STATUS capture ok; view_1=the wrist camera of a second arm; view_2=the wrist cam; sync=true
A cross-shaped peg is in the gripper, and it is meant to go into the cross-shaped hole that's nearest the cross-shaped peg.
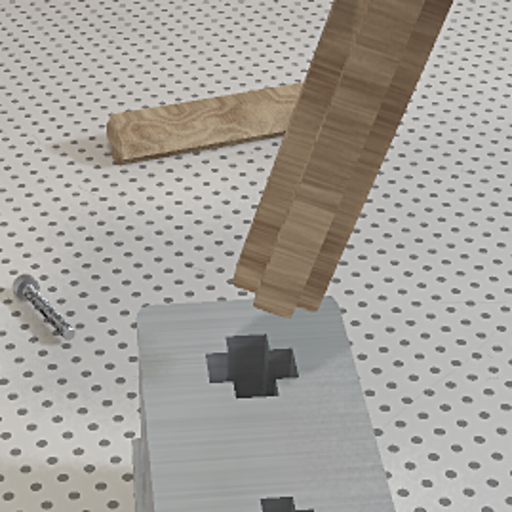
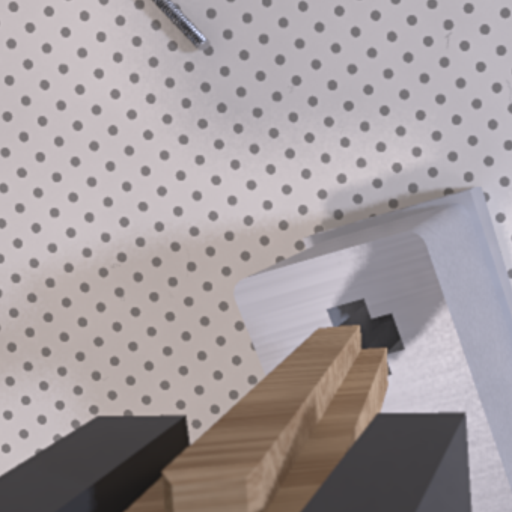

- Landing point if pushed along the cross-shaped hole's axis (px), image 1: (268, 364)
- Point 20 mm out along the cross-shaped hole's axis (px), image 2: (331, 367)
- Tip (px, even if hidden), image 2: (342, 369)
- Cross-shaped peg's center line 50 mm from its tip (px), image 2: (308, 422)
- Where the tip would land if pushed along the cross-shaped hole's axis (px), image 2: (374, 338)

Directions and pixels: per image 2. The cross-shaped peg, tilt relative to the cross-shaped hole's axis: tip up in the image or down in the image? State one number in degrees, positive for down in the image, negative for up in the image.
8

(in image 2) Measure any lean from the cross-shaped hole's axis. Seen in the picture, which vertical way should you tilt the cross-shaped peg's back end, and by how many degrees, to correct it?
Down, 8°
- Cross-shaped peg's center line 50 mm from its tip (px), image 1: (351, 100)
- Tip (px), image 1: (274, 291)
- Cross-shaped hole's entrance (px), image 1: (251, 365)

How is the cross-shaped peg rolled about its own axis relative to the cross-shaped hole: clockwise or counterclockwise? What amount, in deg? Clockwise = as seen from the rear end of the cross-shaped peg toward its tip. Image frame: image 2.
Clockwise, 16 deg

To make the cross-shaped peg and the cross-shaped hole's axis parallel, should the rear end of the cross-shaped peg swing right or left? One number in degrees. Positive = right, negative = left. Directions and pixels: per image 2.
-14

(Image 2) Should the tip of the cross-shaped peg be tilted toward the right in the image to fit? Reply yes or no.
yes
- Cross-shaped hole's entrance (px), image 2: (359, 342)

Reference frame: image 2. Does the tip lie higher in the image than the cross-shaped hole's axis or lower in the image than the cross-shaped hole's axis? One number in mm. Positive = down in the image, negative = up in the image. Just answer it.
-1

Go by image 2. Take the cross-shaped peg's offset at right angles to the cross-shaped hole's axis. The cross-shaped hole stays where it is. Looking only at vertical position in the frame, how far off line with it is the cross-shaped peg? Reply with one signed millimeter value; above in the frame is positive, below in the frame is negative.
+1 mm
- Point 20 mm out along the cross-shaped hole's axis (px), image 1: (255, 306)

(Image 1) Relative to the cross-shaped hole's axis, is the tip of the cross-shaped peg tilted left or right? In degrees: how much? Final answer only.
Left, 15 deg
